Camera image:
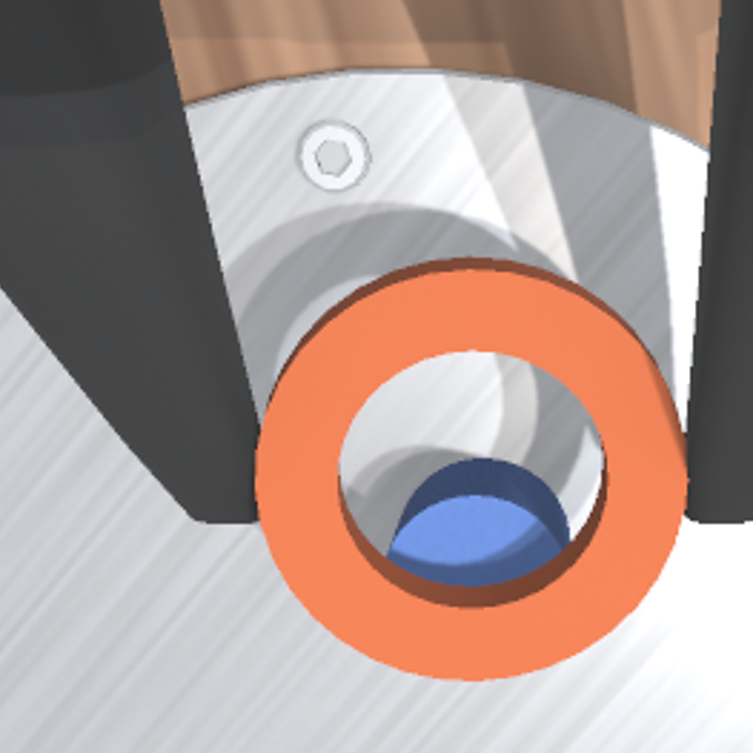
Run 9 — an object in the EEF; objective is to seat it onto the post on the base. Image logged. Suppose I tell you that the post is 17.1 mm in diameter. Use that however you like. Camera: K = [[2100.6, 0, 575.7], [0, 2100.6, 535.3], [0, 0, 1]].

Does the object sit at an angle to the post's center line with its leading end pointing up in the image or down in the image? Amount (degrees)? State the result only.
Up, 6 degrees

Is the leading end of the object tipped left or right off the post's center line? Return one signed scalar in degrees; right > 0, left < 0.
-4

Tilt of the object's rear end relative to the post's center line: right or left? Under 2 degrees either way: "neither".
Right

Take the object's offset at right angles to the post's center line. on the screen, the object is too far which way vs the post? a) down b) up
b

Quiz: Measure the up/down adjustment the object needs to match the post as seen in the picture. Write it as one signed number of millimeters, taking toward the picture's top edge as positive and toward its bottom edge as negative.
-13.0 mm

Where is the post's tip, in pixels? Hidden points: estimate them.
[475, 588]

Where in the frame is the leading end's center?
[471, 463]

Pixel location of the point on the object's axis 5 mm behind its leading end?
[473, 482]

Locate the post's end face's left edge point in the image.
[381, 588]

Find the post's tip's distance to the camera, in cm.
19.0 cm

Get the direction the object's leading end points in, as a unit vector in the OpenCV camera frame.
[-0.08, -0.34, 0.94]

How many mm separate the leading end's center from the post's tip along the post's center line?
Unclear when looking along the axis: roughly 2 to 22 mm. A side view would help.

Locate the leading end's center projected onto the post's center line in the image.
[471, 610]

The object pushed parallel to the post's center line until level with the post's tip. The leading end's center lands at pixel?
[475, 446]

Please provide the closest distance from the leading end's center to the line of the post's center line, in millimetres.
13.0 mm
